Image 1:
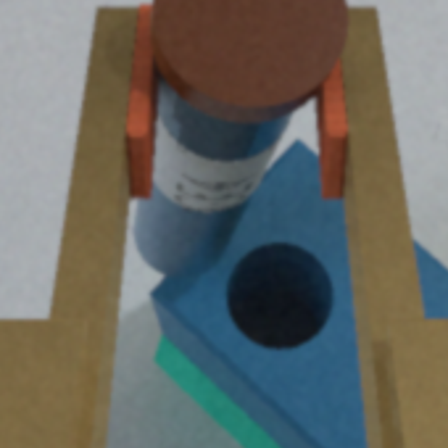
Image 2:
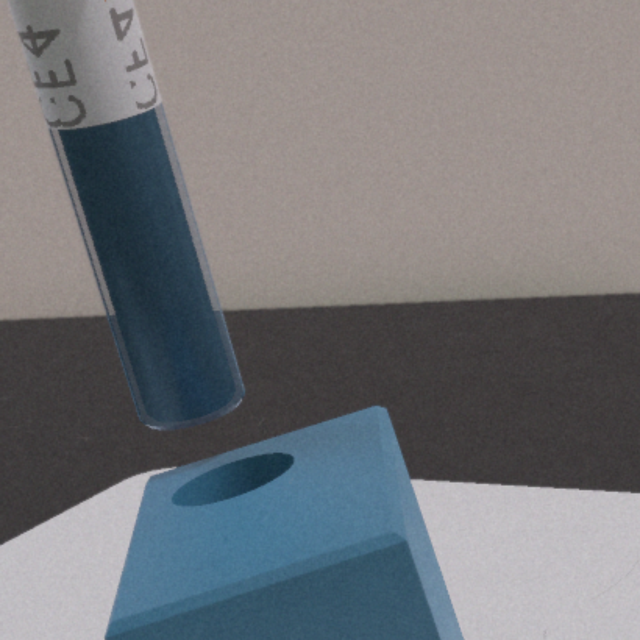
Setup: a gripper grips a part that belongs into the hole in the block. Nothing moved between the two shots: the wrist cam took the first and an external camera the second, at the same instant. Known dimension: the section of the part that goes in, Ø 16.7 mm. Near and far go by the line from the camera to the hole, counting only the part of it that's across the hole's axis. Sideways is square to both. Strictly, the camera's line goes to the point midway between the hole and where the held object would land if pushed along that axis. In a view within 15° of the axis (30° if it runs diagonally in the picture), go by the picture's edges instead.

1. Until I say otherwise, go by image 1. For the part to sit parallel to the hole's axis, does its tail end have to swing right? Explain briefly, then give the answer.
Tip at x=181, y=231
50 mm back along its center line: x=207, y=148
If it were straight, that would be at x=166, y=145
The difference has a component of 41.1 px right
At about 7.35 px/mm, that's 41.1 / 7.35 = 5.6 mm
Its tail end leans asin(5.6 / 50) = 6° that way, so its tip points left
So: no
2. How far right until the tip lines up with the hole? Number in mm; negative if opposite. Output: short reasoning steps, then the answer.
Tip at x=181, y=231, hole at x=279, y=295
Gap along the axis ≈ 7.4 mm
Pushed straight in, it lands at x=183, y=241
Its miss has a component of 96.5 px left
Scale that way ≈ 5.66 px/mm
Offset = 96.5 / 5.66 = 17.0 mm
So: 17.0
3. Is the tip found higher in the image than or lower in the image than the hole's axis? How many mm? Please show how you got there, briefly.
Tip at x=181, y=231, hole at x=279, y=295
Gap along the axis ≈ 7.4 mm
Pushed straight in, it lands at x=183, y=241
Its miss has a component of 54.1 px up in the image
Scale that way ≈ 5.61 px/mm
Offset = 54.1 / 5.61 = 9.6 mm
So: higher, 9.6 mm
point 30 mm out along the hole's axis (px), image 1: x=285, y=258
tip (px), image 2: x=194, y=409
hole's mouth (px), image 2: x=233, y=479
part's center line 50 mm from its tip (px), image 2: x=101, y=103
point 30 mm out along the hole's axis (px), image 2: x=164, y=292
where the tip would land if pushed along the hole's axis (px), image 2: x=209, y=452
